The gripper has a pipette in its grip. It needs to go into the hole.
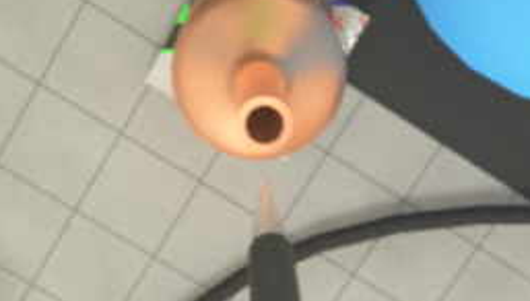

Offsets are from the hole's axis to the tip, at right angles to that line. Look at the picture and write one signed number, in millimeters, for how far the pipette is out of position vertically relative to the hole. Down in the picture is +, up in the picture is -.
+9 mm
